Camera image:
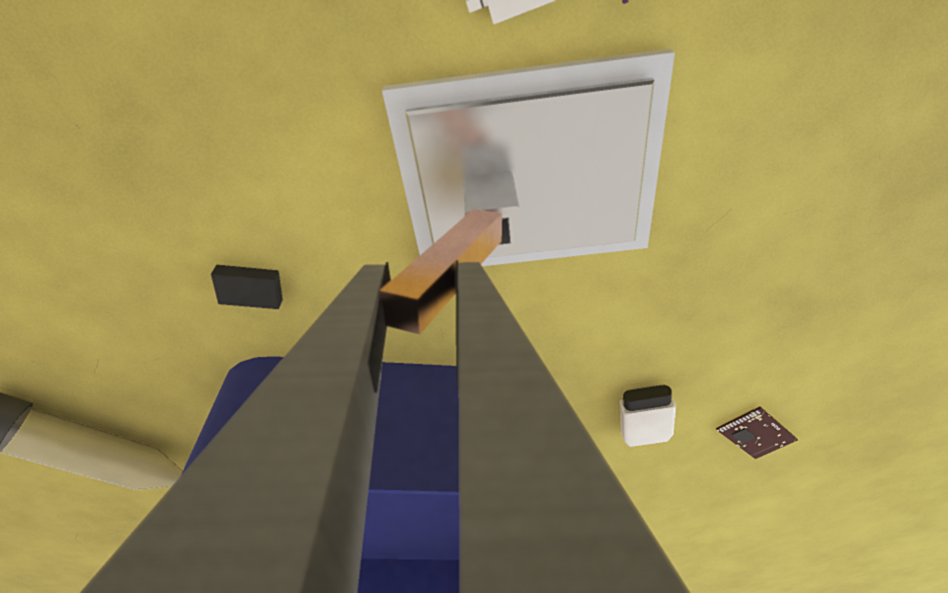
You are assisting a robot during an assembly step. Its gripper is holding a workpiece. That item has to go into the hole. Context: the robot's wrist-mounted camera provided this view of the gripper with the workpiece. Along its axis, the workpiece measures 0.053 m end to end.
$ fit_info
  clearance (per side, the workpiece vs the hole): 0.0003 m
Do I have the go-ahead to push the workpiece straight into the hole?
No. Swing the workpiece's back end 23° to the right and 12° further from the camera, pivoting on its tip. Twist it 5° anticlockwise, as seen from its back end. Shift the workpiece 1.9 mm to the right and 4.6 mm further from the camera. Then guide it straight in.

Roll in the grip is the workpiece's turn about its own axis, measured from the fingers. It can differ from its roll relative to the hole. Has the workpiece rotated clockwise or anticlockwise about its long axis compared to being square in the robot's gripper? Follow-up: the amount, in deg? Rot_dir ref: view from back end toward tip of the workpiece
clockwise, 1°
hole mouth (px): (494, 232)
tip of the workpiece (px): (487, 225)
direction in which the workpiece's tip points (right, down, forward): [0.38, -0.48, 0.79]
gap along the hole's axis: 2.8 mm
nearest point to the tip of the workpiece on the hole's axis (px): (494, 237)
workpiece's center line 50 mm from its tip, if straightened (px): (498, 344)
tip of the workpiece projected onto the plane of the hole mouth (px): (486, 220)
